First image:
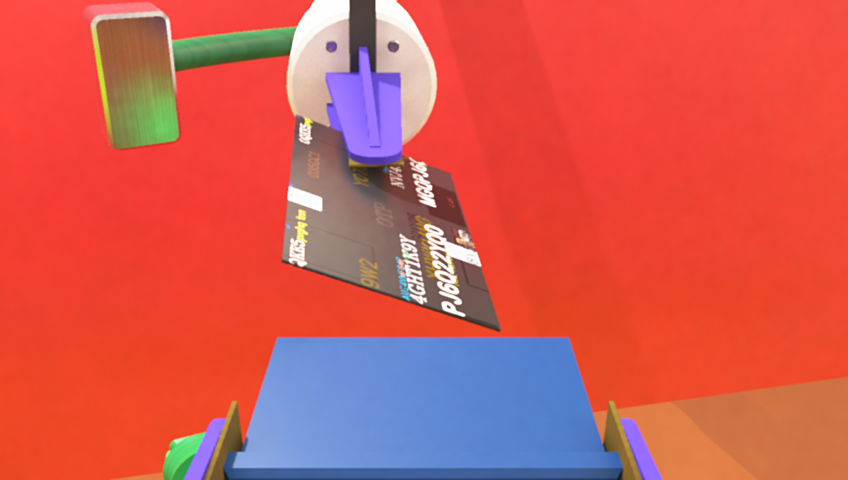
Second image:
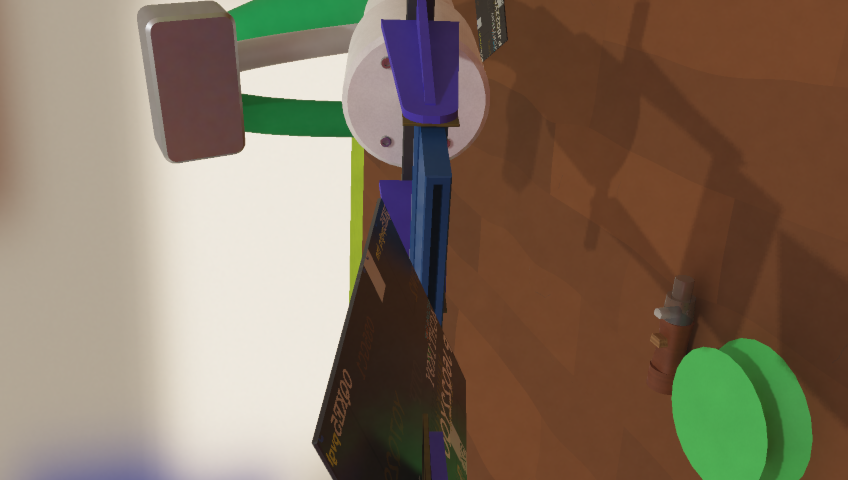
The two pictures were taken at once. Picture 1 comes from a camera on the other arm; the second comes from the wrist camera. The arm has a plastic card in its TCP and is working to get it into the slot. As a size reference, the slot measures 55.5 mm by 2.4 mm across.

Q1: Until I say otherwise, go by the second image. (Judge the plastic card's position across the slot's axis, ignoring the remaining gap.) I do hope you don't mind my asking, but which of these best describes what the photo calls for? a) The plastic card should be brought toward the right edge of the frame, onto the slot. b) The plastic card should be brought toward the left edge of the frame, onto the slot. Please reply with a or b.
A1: a

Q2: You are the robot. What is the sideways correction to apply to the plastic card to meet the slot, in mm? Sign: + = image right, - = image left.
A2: +3 mm

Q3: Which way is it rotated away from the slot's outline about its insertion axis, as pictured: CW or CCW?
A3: CCW

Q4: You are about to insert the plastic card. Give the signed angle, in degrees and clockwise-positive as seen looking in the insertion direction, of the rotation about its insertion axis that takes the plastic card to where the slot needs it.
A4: +25°

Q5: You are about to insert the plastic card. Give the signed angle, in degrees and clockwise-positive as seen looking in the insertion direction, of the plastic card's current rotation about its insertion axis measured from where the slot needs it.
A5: -25°

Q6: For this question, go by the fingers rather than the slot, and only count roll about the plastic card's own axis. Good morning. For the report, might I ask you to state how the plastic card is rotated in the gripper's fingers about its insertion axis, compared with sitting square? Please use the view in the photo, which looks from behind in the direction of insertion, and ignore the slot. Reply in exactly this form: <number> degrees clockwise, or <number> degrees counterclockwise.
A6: 23 degrees counterclockwise

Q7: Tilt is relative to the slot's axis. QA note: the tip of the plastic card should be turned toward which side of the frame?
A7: Left

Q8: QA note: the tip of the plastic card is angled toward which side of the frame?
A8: Right

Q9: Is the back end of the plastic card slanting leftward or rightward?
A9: It slants leftward.

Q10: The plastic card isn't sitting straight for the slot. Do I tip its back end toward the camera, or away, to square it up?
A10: Away

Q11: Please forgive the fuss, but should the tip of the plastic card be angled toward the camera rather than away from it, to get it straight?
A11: Yes

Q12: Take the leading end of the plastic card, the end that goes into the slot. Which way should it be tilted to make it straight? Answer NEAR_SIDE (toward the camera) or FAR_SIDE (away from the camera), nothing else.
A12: NEAR_SIDE

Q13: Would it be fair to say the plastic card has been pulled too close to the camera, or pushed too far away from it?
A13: pulled

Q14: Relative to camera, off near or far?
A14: Near

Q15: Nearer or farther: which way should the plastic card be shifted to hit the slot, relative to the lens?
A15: Farther
